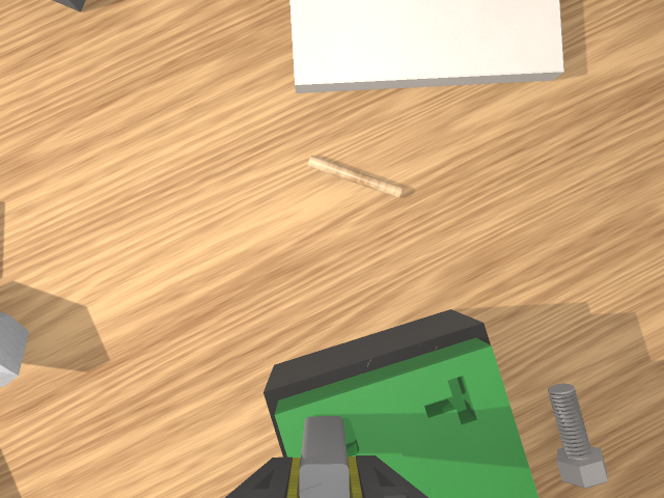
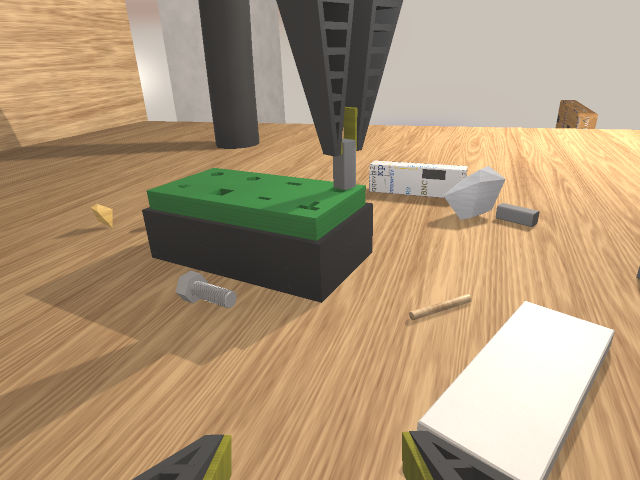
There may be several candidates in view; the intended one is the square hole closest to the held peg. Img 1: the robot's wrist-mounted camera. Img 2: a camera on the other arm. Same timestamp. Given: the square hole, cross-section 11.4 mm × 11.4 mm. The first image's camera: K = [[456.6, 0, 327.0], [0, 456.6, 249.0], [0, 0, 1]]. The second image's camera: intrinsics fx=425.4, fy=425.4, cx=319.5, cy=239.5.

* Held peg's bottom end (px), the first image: (324, 435)
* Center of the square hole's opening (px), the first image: (336, 440)
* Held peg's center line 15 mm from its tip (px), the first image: (324, 459)
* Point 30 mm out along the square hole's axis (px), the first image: (341, 494)
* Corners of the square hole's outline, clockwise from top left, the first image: (311, 427), (349, 415), (360, 453), (323, 465)
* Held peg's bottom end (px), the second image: (344, 186)
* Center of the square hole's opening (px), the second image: (338, 189)
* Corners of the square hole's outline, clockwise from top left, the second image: (326, 190), (334, 186), (350, 187), (342, 192)
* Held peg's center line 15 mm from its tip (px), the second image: (344, 163)
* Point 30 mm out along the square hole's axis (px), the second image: (337, 142)
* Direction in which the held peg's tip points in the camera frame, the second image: [0.03, 0.92, 0.39]
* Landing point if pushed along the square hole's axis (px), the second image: (344, 188)
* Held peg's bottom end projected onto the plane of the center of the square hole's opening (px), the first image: (324, 433)

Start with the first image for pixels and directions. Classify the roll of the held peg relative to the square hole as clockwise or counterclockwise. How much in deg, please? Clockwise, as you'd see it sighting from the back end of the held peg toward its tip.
16.5° clockwise

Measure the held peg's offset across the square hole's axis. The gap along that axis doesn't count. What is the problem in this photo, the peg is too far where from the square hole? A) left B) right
A

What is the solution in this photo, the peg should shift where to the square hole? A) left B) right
B

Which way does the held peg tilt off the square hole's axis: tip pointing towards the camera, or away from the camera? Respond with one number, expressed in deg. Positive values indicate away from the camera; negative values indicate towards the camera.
-0.6

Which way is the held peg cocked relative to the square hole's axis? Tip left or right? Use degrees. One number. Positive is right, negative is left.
0.8

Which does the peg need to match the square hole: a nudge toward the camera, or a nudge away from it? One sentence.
It needs a nudge away from the camera.

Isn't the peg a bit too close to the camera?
Yes
